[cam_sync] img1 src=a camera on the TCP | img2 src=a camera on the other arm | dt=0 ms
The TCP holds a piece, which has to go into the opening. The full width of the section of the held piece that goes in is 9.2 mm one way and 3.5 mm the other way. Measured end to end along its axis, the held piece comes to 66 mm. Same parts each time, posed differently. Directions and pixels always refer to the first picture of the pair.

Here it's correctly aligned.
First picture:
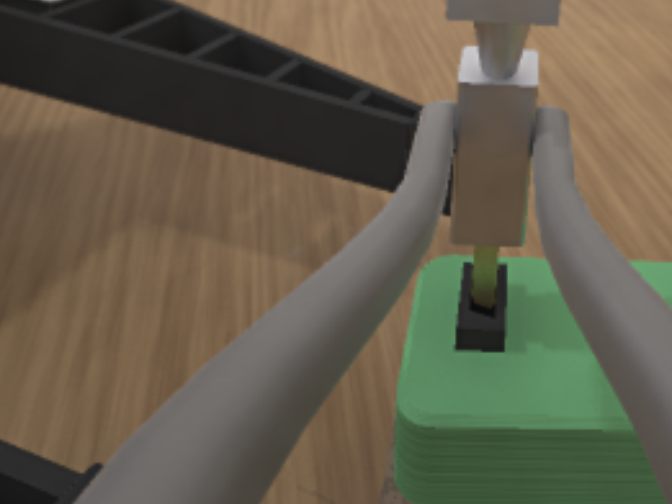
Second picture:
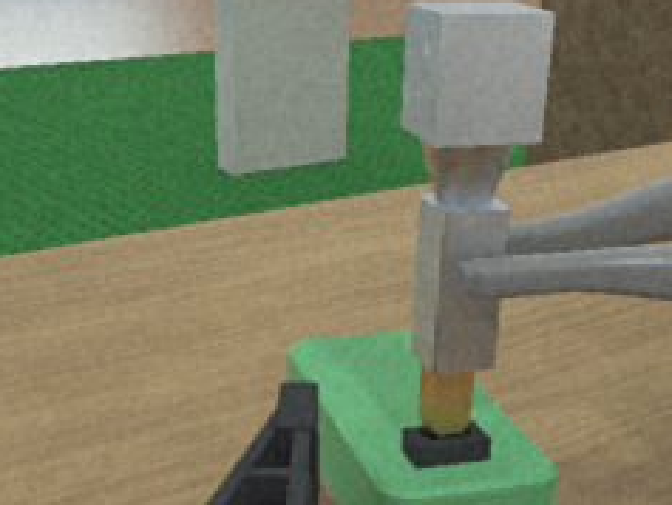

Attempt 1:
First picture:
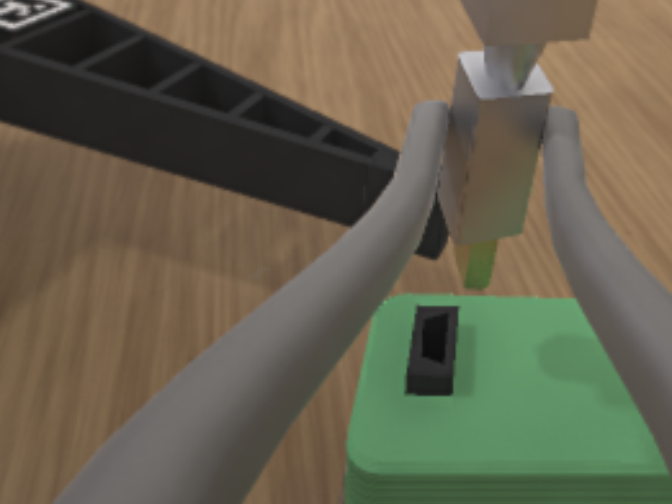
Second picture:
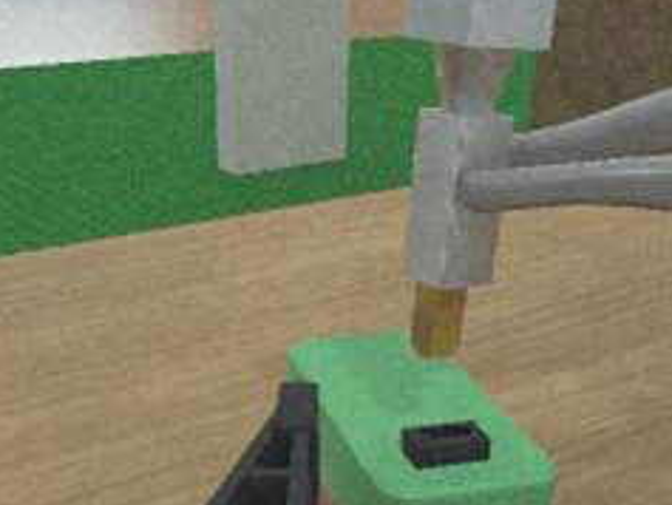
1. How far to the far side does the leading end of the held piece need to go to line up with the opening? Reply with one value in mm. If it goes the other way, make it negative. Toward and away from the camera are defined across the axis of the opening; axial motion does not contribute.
-1
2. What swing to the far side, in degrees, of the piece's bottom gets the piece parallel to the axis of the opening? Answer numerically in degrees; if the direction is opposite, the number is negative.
-5
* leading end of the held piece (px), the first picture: [467, 275]

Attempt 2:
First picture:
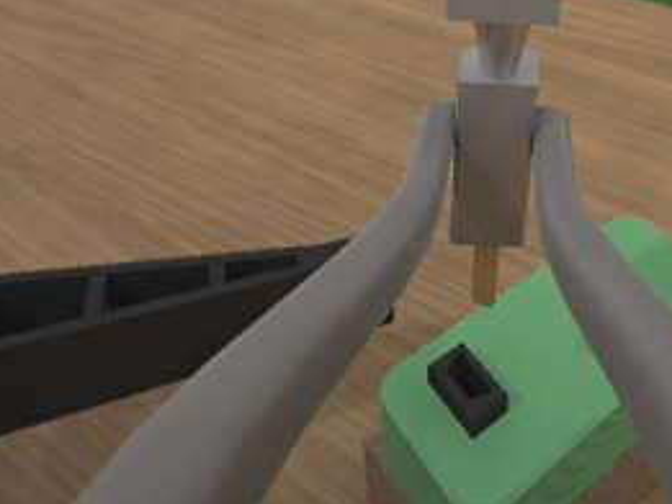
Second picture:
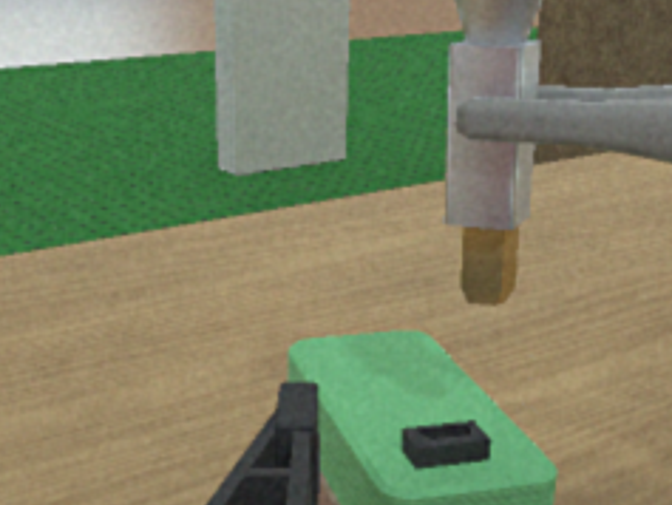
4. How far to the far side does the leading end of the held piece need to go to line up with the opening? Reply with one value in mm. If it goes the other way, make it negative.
+4
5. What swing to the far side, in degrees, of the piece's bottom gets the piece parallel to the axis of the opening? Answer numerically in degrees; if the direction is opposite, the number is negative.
+3
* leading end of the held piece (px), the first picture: [483, 291]
